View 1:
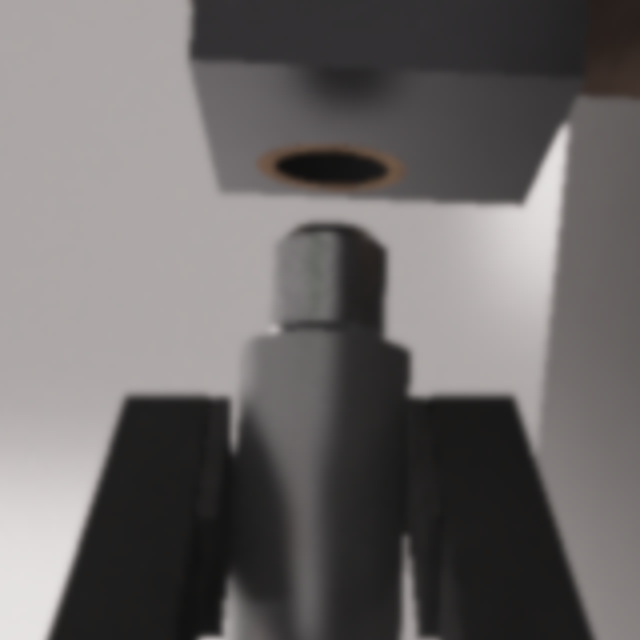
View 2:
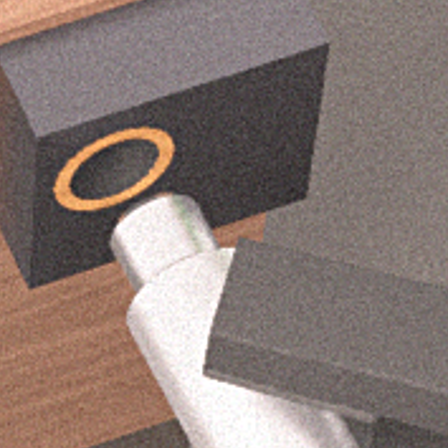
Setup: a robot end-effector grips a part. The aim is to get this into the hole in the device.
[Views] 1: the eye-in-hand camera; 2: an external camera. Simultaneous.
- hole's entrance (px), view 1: (331, 168)
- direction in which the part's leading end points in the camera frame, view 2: [-0.38, -0.81, 0.45]
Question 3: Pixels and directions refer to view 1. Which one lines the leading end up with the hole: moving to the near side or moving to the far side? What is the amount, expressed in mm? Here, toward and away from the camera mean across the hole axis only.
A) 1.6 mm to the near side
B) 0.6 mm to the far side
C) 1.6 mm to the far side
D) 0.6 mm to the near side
C
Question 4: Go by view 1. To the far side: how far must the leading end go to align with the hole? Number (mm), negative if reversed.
1.6
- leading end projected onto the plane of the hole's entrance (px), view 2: (124, 167)
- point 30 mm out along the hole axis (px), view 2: (198, 339)
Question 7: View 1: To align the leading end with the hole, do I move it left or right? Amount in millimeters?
left, 0.5 mm
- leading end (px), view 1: (332, 233)
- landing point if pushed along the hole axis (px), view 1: (335, 164)
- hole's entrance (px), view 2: (114, 169)
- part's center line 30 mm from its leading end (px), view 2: (241, 384)
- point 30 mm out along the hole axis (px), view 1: (319, 419)
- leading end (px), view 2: (147, 215)
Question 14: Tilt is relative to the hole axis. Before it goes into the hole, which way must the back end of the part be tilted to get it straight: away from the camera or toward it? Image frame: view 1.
The back end must be tilted 2° away from the camera.
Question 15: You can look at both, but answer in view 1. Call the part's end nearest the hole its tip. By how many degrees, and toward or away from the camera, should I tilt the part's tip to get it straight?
2 degrees, toward the camera.
